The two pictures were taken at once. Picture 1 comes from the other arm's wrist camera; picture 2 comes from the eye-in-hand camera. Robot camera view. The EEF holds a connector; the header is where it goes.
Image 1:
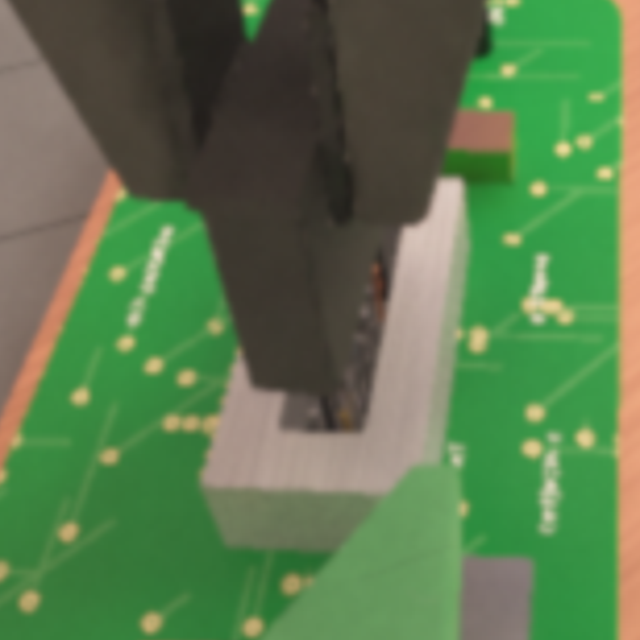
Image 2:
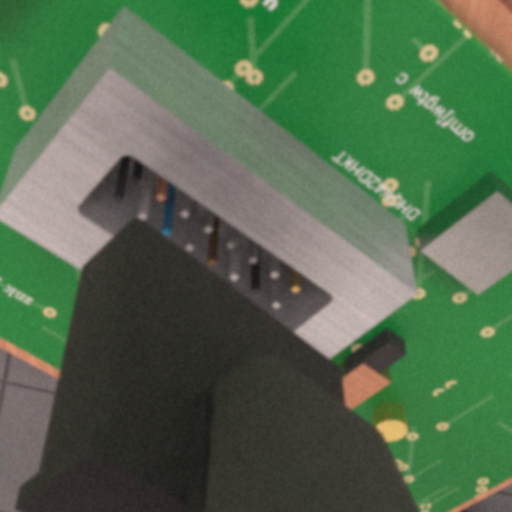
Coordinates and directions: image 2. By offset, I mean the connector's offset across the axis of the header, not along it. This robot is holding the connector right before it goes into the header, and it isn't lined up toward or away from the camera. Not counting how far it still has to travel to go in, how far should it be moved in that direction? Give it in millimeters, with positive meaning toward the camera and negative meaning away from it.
+1 mm
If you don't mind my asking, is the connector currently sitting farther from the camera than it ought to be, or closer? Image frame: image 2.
farther
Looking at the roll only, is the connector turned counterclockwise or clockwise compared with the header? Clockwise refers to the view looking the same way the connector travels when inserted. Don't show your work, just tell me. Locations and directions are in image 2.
clockwise
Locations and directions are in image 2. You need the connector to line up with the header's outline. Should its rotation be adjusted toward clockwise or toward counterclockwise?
It should be adjusted toward counterclockwise.
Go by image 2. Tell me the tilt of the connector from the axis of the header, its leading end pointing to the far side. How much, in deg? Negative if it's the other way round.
+1
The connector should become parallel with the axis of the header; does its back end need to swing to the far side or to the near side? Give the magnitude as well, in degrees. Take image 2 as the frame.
far side, 1°
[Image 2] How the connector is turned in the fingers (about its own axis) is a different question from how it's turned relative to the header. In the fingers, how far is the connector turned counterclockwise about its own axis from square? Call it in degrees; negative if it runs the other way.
0
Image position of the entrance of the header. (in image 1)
(345, 316)
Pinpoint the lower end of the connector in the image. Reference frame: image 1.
(329, 277)
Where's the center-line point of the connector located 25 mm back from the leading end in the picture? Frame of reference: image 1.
(293, 96)
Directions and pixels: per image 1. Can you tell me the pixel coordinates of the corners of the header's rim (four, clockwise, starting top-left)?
(329, 215), (405, 217), (365, 434), (275, 431)
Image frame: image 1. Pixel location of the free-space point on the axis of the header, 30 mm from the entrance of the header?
(299, 114)
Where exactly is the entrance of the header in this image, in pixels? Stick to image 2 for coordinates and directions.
(209, 255)
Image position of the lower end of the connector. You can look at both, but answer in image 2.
(217, 320)
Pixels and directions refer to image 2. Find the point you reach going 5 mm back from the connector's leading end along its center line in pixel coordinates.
(215, 356)
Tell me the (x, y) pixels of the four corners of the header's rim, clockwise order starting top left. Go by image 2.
(125, 151), (336, 297), (279, 342), (74, 210)
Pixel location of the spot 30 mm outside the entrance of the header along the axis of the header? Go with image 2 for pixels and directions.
(195, 494)
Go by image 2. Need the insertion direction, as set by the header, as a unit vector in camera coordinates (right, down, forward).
[0.06, -0.73, 0.68]
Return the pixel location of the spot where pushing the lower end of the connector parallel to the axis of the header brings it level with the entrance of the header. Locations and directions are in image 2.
(220, 264)
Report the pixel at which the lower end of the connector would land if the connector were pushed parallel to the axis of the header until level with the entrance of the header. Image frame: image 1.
(341, 327)
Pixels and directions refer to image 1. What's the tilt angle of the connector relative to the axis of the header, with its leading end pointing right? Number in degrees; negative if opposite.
-1
